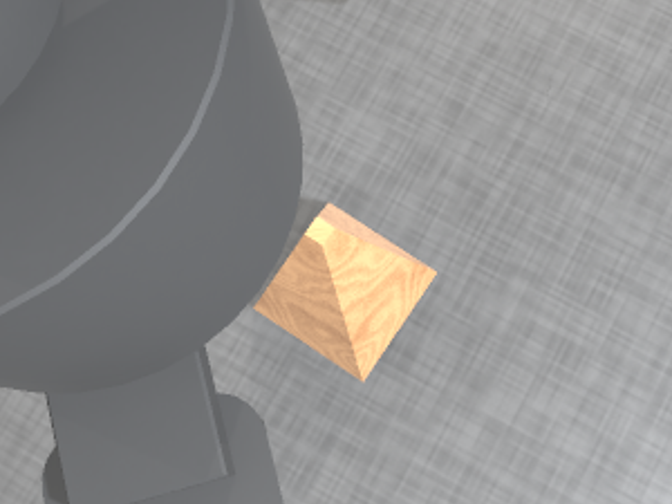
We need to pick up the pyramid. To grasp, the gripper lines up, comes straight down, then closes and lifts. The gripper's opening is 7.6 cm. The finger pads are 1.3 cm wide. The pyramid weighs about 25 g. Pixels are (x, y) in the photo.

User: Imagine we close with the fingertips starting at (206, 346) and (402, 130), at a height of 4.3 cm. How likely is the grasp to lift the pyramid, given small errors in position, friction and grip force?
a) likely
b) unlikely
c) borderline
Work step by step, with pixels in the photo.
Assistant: Way in: clear.
The fingers overlap it by 2.2 cm from their tips.
Width at the pads: 1.7 cm
Once gripped, the pads press on it about 15° from head-on.
Weight: about 25 g
Center of mass: (339, 277), 0.5 cm horizontally from the middle of where it's gripped
The pads can hold that.
Answer: a
